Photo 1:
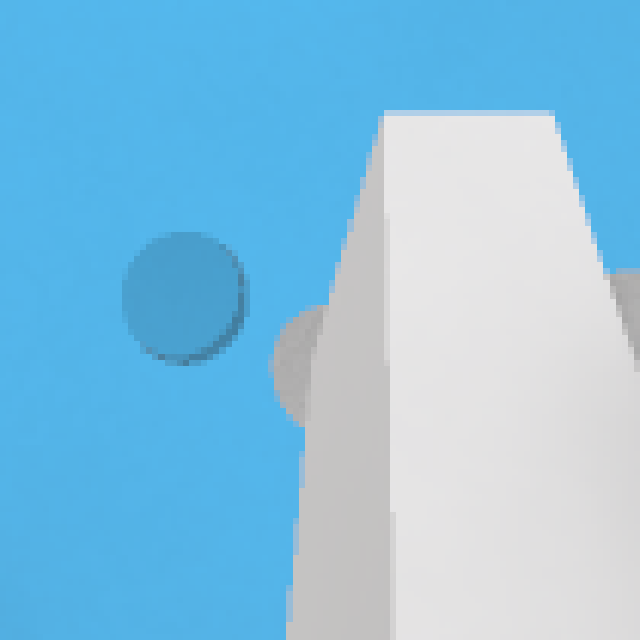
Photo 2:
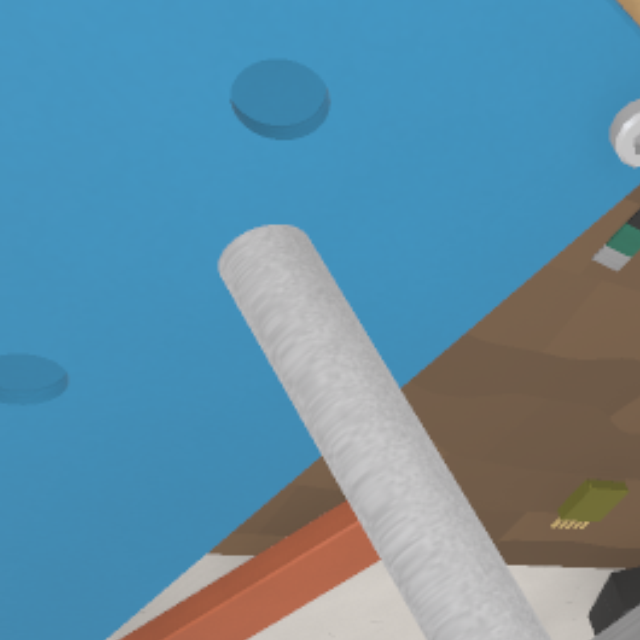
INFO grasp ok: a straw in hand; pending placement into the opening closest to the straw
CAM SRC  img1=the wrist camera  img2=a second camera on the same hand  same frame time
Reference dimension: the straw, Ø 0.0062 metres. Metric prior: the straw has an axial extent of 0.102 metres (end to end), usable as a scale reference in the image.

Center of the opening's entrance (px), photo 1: (184, 297)
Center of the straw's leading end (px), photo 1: (335, 371)
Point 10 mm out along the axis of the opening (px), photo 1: (234, 345)
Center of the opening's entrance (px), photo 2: (281, 101)
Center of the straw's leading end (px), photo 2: (265, 257)
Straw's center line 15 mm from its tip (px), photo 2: (368, 433)
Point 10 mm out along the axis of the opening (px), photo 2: (307, 192)
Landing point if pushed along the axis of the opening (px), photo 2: (234, 128)
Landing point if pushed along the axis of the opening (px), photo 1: (260, 305)
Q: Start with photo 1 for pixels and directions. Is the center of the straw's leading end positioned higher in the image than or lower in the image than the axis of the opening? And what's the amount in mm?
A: 0.5 mm lower
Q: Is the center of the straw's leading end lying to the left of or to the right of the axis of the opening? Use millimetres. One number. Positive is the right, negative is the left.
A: 4.1
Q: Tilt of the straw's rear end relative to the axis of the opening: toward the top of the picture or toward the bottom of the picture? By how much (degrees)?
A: 14.0 deg up
